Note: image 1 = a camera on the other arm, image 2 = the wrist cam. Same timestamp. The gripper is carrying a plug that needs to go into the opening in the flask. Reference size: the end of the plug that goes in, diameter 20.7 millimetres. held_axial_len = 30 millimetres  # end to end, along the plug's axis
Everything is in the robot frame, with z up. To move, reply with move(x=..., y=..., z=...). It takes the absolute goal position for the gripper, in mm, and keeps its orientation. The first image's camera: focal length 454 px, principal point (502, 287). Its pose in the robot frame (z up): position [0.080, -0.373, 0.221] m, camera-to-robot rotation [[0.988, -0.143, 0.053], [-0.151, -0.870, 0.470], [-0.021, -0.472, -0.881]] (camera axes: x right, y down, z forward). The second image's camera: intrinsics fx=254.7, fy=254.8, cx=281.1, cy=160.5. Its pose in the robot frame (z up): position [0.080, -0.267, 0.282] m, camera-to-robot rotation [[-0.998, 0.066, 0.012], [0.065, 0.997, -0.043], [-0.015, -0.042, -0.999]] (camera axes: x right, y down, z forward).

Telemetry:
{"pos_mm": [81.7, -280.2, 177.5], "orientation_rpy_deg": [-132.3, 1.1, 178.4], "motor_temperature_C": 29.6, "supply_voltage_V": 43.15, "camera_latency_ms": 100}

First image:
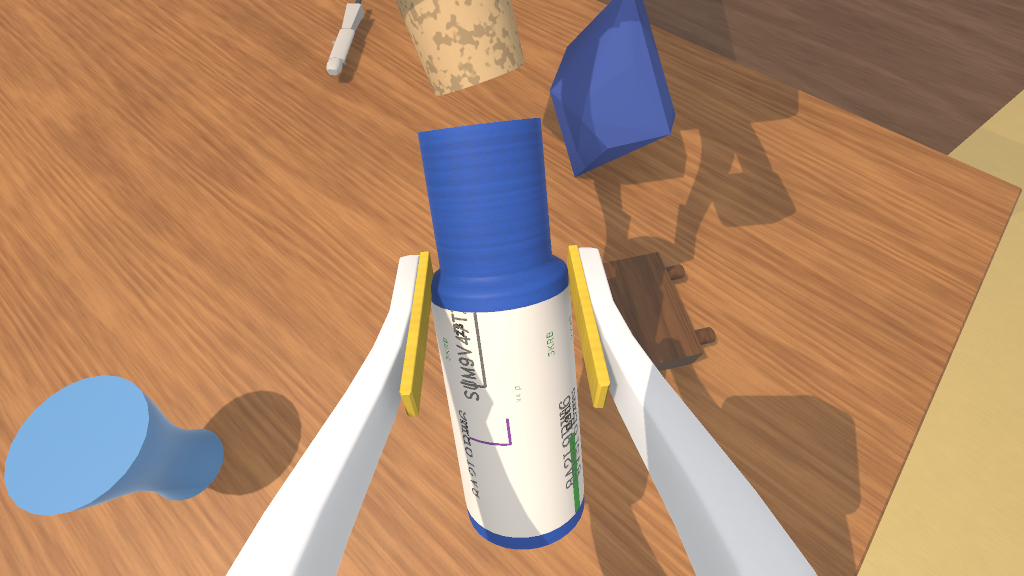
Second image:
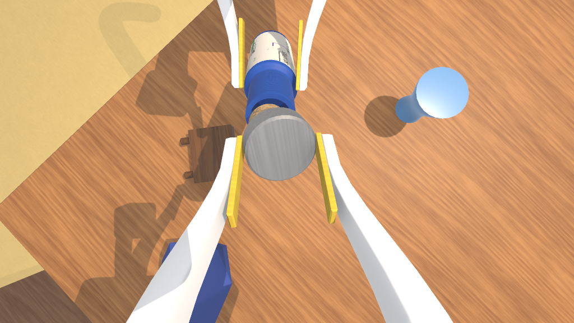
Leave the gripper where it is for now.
move(x=81.7, y=-280.2, z=177.5)

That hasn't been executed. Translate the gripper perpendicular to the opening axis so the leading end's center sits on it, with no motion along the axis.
move(x=80.6, y=-278.7, z=176.1)
